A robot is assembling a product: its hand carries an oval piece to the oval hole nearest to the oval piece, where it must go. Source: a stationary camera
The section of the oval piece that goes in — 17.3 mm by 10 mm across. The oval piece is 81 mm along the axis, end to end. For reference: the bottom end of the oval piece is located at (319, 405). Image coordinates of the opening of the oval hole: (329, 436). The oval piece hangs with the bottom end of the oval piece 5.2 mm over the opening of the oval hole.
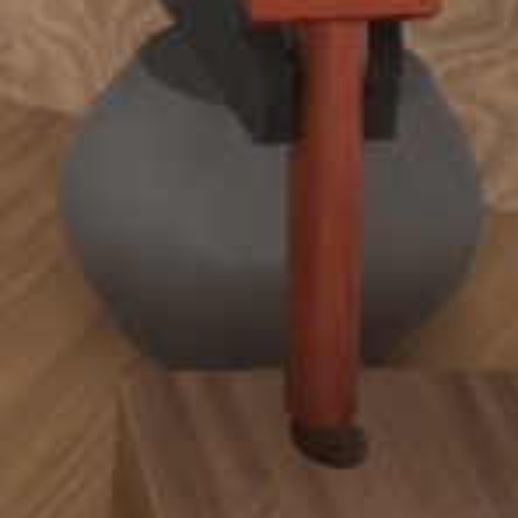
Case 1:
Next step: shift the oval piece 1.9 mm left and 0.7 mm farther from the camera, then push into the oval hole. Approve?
No. That move goes the wrong way. Swing the oval piece's back end 5 degrees right and 7 degrees closer to the camera, pivoting on its leading end. Roll it 2 degrees counterclockwise, as seen from its back end. Move the oval piece 1.9 mm right and 0.7 mm farther from the camera. Then push it straight in.
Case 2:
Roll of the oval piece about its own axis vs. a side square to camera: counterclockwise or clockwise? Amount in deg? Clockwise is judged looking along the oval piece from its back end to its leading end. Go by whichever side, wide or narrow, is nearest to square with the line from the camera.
10 degrees counterclockwise
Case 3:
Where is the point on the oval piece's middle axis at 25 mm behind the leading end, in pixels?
(323, 234)
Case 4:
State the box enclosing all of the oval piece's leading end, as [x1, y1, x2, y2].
[283, 384, 356, 427]
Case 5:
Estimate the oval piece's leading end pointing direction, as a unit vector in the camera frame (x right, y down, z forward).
[0.02, 0.91, 0.41]
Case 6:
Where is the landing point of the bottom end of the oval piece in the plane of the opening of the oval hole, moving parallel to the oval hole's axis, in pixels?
(315, 437)
